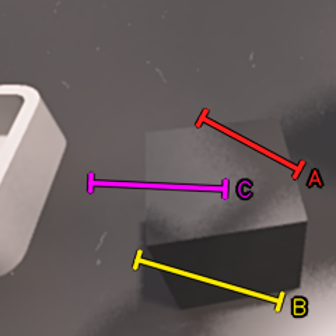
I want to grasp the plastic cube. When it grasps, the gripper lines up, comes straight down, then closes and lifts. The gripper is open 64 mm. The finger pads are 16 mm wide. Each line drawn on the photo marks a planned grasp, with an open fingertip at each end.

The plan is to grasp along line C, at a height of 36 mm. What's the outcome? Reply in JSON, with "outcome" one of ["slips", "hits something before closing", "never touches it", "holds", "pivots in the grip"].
{"outcome": "hits something before closing"}
